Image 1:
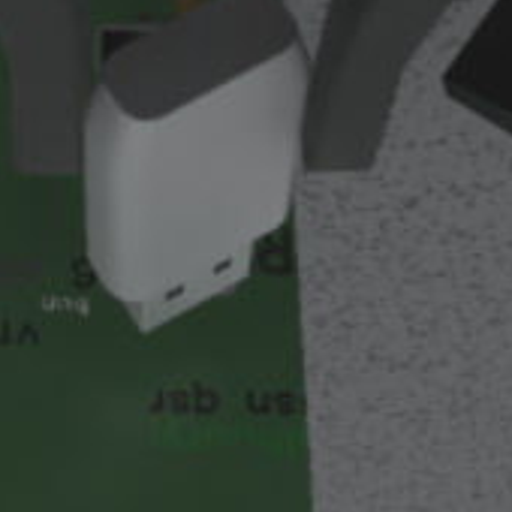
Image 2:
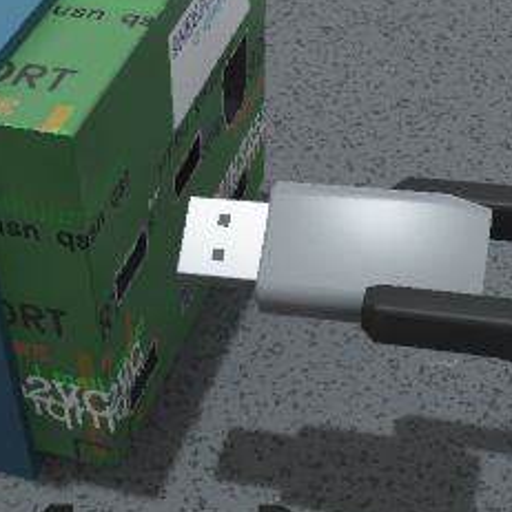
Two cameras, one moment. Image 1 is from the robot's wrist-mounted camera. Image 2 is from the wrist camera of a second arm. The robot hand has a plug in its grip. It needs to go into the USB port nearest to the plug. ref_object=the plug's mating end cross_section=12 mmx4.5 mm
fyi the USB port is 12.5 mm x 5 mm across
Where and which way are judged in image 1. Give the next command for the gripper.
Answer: Swing the plug's tail end 5.7 degrees right and 3.0 degrees to the far side, pivoting on its tip. Twist it 29.5 degrees clockwise, as seen from its tail end. Move the plug 2.1 mm left and 6.7 mm to the far side. Then push it straight in.
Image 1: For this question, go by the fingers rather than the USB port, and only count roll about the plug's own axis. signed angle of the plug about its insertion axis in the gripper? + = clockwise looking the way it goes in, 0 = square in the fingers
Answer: -29.6°
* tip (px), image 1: [184, 286]
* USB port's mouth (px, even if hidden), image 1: [168, 265]
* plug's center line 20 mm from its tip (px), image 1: [190, 188]
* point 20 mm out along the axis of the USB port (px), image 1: [196, 166]
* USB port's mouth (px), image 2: [131, 264]
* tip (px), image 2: [185, 239]
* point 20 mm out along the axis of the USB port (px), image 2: [256, 288]
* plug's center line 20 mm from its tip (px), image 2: [321, 252]
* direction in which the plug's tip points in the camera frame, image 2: [-0.96, -0.13, 0.25]
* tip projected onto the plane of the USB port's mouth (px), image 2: [127, 229]
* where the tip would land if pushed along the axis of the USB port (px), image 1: [171, 327]
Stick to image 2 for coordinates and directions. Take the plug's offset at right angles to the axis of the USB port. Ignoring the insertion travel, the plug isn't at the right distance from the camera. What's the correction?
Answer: Move it farther from the camera.
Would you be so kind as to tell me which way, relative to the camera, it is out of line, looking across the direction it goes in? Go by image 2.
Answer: Toward the camera
